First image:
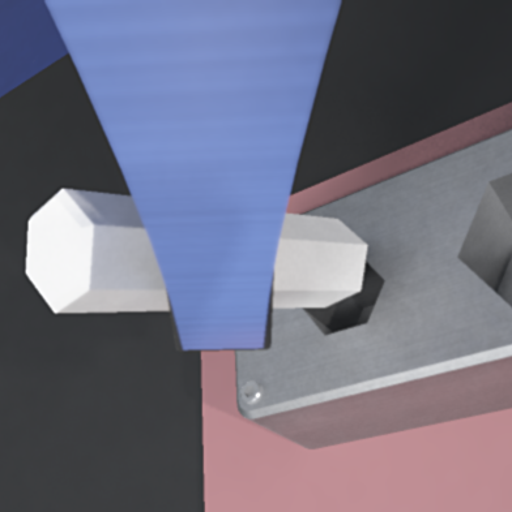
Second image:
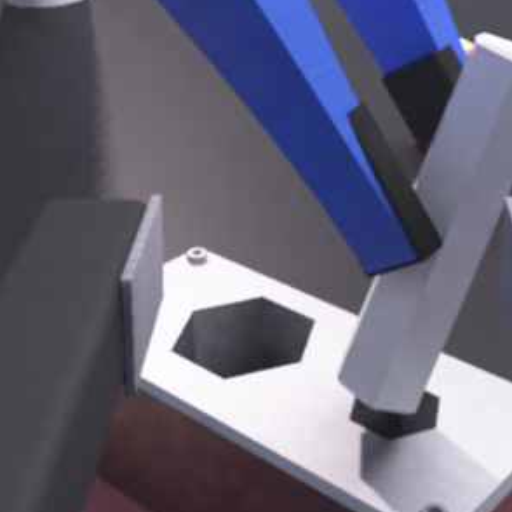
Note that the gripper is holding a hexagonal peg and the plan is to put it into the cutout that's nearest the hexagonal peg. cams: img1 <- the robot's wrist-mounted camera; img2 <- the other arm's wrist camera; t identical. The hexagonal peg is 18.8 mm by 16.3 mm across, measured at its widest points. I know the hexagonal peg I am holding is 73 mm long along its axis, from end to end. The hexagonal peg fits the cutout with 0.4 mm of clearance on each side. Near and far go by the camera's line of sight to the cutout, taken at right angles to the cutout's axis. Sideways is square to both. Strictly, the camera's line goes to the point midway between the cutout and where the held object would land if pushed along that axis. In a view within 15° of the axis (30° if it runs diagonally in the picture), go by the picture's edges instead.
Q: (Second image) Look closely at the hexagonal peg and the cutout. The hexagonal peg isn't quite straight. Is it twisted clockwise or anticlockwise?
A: anticlockwise

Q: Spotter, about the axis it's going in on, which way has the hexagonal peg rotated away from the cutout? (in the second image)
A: Counterclockwise

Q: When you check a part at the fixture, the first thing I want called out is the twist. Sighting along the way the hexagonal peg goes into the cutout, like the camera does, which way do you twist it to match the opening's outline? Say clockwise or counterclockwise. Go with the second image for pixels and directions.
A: clockwise

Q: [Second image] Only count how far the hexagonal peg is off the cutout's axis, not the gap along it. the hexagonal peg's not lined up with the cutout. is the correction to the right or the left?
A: to the right

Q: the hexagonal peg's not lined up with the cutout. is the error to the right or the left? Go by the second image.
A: to the left

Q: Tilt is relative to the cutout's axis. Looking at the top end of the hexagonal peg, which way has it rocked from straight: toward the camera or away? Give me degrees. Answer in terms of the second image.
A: Away from the camera, 8°

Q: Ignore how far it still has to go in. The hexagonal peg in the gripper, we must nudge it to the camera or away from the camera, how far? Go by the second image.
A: Away from the camera, 3 mm.

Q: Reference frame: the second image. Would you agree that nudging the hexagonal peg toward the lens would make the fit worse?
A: Yes

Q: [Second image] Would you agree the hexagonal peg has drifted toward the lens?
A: Yes

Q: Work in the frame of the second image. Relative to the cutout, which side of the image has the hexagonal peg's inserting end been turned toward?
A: Left

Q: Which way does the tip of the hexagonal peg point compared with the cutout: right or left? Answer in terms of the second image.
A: Left

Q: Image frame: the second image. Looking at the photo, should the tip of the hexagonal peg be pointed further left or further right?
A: It should be pointed further right.
